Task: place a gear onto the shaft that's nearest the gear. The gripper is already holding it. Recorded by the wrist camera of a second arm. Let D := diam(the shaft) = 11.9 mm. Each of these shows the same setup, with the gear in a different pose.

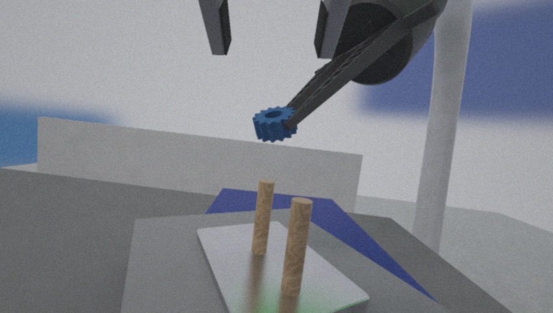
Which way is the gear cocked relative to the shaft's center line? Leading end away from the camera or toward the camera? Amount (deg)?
Away, 27°
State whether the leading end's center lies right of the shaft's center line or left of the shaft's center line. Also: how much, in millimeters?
Right, 3 mm
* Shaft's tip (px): (266, 181)

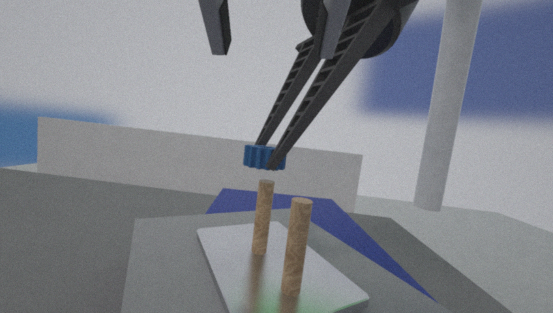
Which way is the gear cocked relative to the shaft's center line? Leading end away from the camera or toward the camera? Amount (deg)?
0°
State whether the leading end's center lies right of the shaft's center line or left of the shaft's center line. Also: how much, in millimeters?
Left, 3 mm
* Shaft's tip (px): (266, 181)

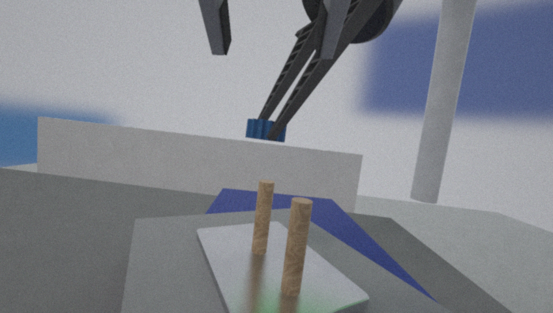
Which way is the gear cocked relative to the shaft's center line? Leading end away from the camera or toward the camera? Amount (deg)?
Toward, 3°
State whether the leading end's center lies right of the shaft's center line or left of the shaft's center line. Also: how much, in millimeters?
Left, 5 mm
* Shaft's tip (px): (266, 181)
